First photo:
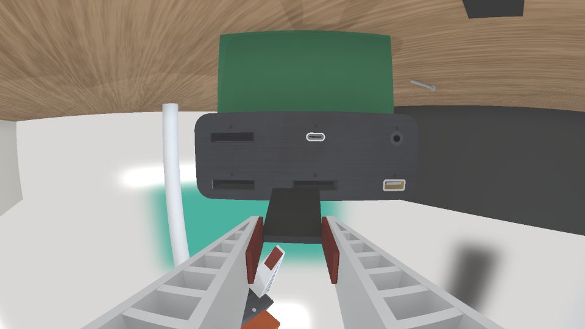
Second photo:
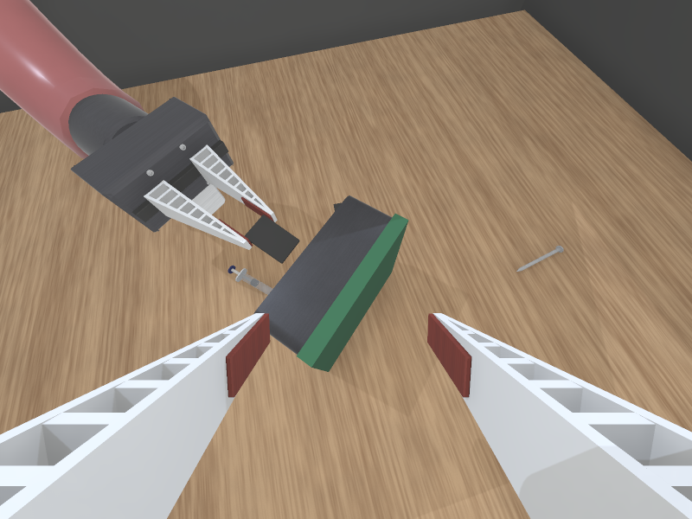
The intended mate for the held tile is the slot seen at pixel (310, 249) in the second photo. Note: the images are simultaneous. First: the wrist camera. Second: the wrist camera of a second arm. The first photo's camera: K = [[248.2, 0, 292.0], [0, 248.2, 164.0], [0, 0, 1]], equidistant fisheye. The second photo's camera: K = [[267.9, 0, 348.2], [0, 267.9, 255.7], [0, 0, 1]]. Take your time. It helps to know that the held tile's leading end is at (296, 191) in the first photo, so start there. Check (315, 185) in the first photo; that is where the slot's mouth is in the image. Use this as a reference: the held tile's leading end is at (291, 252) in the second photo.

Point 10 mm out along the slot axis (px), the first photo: (316, 189)
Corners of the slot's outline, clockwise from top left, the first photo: (292, 181), (337, 181), (336, 190), (292, 189)
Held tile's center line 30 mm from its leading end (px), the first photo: (292, 229)
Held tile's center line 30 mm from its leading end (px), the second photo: (260, 230)
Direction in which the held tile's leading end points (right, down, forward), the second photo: [0.81, 0.58, 0.06]
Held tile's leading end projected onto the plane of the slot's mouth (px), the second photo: (302, 259)
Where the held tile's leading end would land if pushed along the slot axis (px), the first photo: (296, 186)

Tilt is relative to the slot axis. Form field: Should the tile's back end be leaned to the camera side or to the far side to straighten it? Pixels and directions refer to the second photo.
The back end should be leaned 18° to the far side.

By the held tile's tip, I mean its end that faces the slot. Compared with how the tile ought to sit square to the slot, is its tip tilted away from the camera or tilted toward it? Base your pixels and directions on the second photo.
Away from the camera

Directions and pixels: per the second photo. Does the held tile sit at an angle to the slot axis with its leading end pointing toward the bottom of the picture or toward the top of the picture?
Down

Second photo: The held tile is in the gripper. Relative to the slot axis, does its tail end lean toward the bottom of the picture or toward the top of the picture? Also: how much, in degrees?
Up, 3°

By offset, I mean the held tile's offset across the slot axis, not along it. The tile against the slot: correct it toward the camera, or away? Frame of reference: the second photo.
away

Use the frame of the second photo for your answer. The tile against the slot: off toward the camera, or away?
toward the camera
